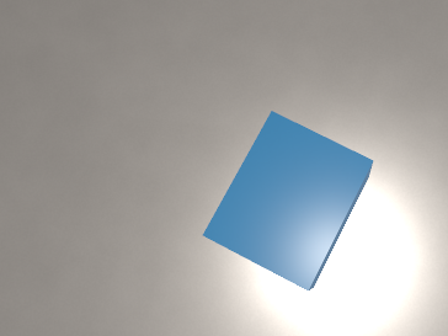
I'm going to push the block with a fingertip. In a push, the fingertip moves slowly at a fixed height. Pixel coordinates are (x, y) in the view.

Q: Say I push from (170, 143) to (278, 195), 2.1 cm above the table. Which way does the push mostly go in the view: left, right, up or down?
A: right

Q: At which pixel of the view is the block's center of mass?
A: (293, 203)

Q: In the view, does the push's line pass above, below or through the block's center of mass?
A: Through it

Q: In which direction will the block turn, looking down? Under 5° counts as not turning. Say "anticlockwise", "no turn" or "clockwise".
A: no turn
